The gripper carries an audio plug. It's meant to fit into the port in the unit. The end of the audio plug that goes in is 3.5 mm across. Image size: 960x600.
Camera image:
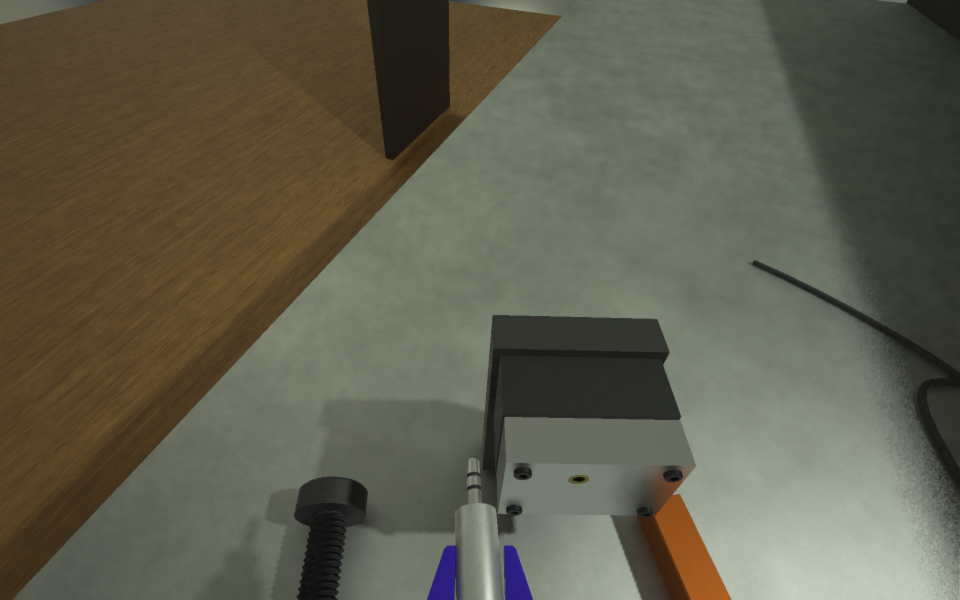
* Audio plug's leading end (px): (472, 460)
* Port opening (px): (578, 479)
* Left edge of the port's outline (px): (572, 479)
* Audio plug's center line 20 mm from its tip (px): (476, 537)
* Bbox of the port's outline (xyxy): [572, 476, 584, 482]
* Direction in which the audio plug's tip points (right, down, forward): [-0.06, -0.67, 0.74]
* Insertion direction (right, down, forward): [0.00, -0.71, 0.71]
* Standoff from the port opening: 5 mm
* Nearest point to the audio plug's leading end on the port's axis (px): (581, 496)
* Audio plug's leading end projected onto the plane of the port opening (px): (472, 442)
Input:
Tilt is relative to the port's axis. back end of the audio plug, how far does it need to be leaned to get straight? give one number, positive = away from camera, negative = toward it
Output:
+2°
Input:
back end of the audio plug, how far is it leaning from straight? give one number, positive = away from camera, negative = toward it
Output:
-2°
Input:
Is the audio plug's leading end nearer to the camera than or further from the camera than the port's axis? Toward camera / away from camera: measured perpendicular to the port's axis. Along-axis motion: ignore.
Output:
Nearer
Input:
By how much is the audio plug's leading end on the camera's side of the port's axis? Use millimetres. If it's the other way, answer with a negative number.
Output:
28
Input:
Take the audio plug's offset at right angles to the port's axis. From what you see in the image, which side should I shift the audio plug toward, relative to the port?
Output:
The right
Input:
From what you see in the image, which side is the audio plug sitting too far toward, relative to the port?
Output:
The left
